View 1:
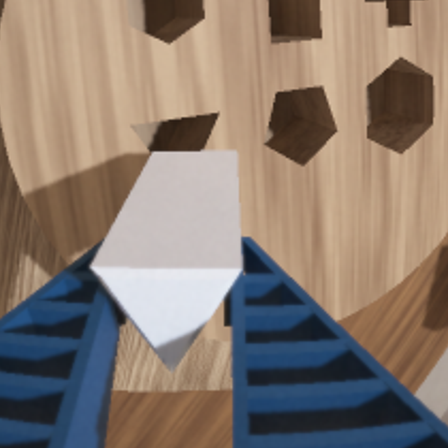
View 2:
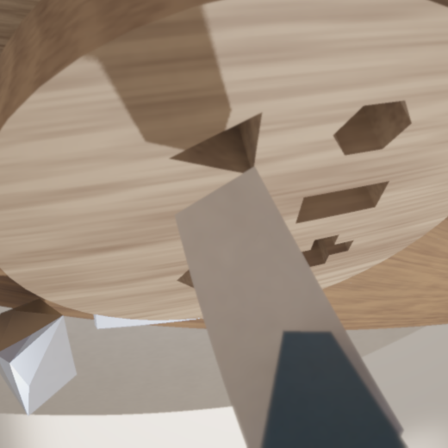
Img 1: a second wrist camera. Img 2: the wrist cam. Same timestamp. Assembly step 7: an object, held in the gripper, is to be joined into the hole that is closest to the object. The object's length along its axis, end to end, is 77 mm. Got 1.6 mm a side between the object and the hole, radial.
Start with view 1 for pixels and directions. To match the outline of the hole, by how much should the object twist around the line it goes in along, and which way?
Anticlockwise, 3°.
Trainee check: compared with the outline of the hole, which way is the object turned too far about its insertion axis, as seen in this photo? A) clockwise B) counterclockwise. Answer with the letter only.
A
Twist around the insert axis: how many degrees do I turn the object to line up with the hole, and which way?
3°, counterclockwise
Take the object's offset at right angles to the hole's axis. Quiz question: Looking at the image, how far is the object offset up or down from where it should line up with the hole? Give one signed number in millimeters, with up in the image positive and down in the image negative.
-4 mm
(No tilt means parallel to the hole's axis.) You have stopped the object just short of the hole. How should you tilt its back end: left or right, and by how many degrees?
Right, 21°
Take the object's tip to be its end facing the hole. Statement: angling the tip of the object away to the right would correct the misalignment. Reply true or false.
false
